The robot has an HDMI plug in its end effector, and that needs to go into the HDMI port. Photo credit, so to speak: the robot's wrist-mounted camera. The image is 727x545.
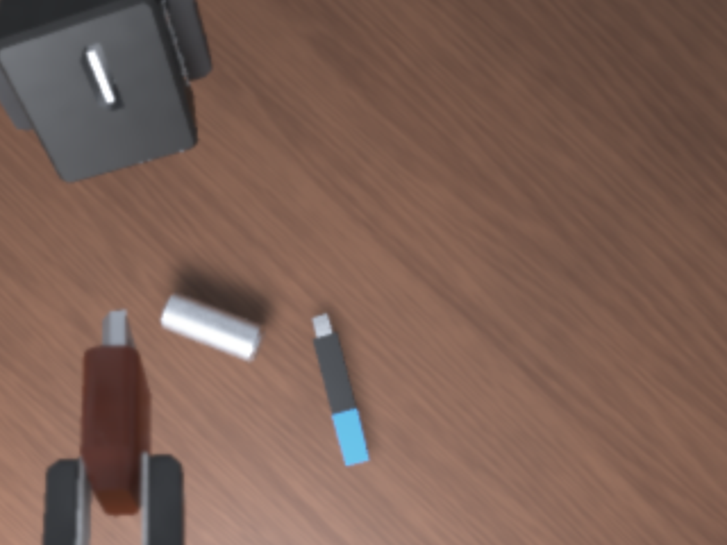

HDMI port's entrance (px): (101, 80)
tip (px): (119, 332)

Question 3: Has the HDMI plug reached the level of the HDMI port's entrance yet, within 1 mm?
no
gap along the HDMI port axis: 59.3 mm
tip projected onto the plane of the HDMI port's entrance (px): (113, 120)

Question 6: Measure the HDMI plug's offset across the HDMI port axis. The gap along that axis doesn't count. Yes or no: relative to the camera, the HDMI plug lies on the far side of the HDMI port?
Yes

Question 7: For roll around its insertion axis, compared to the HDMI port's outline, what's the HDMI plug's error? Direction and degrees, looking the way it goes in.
Clockwise 11°

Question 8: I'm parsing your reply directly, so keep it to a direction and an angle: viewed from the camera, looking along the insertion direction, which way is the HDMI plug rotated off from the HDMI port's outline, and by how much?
clockwise 11°

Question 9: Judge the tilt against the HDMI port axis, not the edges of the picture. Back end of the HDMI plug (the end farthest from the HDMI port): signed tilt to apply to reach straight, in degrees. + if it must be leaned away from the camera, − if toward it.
-5°

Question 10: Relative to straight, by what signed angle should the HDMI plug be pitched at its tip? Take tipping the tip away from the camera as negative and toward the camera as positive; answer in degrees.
-5°
